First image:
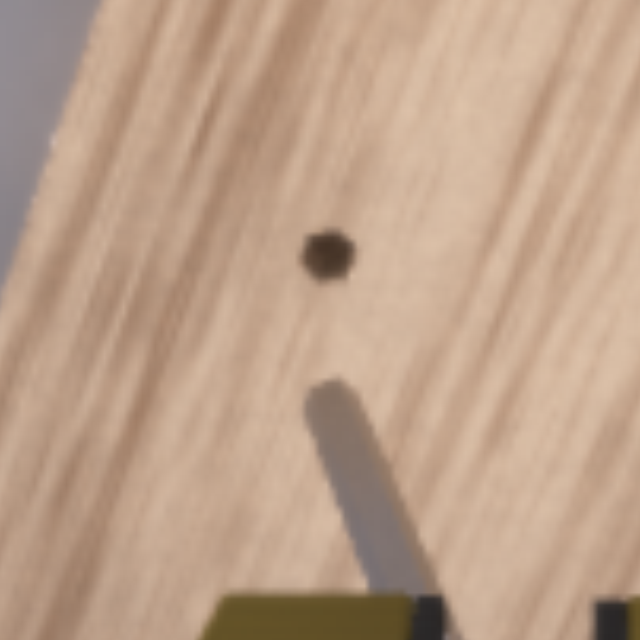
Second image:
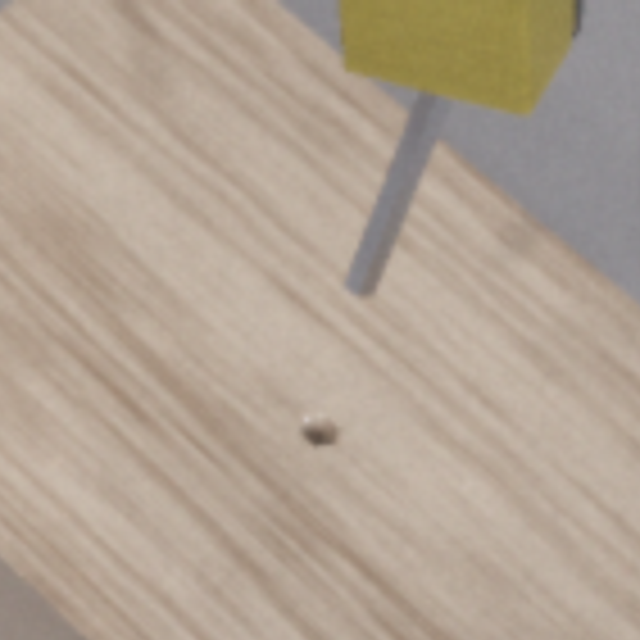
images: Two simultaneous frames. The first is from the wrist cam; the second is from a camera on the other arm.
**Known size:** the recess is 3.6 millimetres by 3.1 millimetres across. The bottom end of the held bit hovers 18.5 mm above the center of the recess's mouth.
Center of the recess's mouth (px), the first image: (329, 257)
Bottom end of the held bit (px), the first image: (329, 400)
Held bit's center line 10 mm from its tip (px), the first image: (369, 501)
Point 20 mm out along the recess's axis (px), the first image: (328, 417)
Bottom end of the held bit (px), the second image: (359, 287)
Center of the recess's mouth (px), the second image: (320, 429)
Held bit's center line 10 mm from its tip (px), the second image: (397, 190)
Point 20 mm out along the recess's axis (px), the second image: (364, 276)
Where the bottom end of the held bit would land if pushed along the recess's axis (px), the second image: (319, 428)
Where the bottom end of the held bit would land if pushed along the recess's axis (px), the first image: (330, 254)
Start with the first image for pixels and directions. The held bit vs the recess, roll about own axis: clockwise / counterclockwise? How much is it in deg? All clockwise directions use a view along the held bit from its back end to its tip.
Can't tell exactly from this view: probably between 6° clockwise and 25° counterclockwise. I'd look again from closer, or from another side.
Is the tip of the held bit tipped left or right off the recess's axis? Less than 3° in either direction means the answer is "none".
Left
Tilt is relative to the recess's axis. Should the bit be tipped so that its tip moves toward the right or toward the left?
Its tip should move toward the right.
